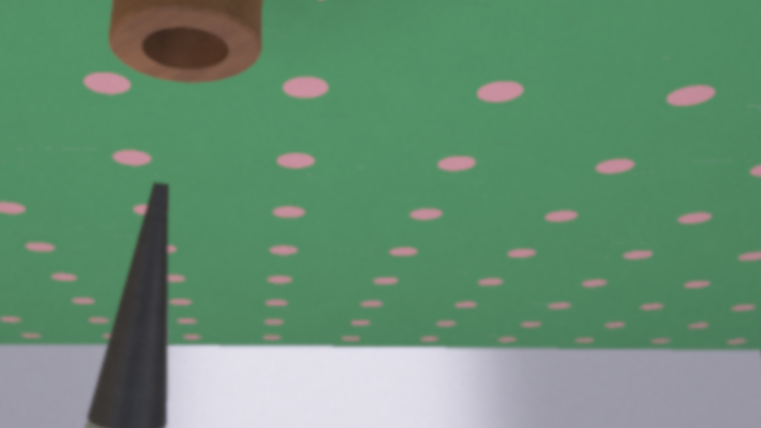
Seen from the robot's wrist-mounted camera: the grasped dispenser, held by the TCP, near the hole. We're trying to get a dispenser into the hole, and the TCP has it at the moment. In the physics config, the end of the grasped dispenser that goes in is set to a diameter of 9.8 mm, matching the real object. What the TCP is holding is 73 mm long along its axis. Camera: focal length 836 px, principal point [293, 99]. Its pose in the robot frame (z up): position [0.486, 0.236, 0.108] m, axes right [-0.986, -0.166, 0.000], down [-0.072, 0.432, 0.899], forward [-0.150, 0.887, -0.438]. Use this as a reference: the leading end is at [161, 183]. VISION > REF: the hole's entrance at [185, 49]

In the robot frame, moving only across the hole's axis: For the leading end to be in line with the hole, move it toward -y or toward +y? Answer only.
-y
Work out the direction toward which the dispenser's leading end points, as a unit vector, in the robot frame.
[-0.07, -0.35, -0.93]
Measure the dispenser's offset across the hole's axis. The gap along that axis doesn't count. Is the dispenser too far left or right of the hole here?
left
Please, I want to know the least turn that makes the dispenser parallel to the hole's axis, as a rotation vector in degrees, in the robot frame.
[21, -4, 0]
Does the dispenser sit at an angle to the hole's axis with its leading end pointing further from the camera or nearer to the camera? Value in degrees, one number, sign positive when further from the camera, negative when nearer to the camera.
-21
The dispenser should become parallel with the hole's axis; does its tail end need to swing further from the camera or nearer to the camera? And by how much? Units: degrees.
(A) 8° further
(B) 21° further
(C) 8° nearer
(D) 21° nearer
D
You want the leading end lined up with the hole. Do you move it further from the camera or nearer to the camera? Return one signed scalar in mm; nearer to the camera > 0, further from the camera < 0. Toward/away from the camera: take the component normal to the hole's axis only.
4.3
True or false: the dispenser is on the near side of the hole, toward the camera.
False
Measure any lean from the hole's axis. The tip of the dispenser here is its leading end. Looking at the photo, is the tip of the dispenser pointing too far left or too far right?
It's pointing too far right.
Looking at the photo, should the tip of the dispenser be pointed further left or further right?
It should be pointed further left.
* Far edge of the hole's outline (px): [183, 69]
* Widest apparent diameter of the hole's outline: 88 px
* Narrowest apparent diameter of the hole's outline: 42 px
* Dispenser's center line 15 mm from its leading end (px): [144, 303]
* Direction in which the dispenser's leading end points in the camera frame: [0.12, -0.99, 0.11]
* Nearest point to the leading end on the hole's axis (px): [177, 171]
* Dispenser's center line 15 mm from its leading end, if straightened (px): [152, 302]
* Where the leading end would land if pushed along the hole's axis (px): [169, 63]
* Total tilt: 21°
